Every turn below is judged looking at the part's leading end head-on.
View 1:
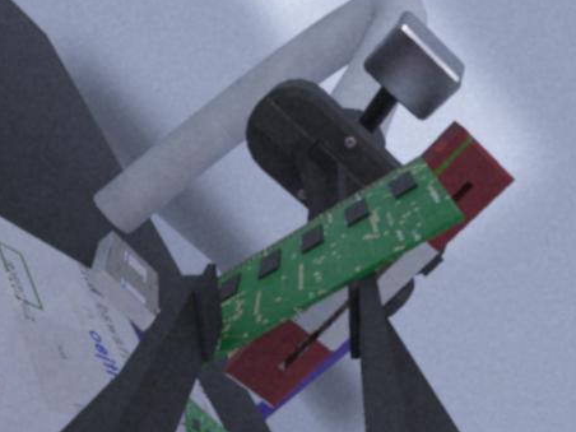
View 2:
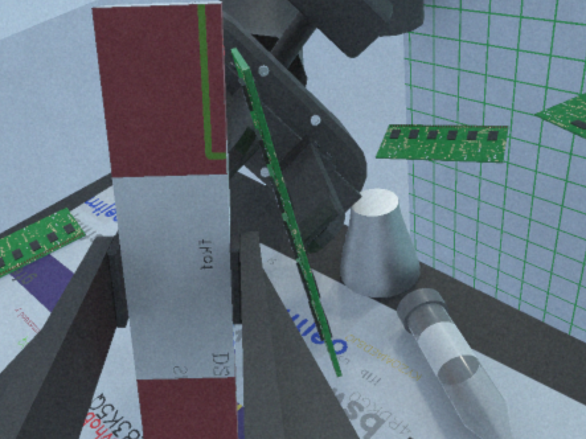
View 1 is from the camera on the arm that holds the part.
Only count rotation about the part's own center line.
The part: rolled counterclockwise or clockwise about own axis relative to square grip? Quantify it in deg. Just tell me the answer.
Clockwise, 29.9°

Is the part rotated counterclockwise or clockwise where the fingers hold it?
Clockwise
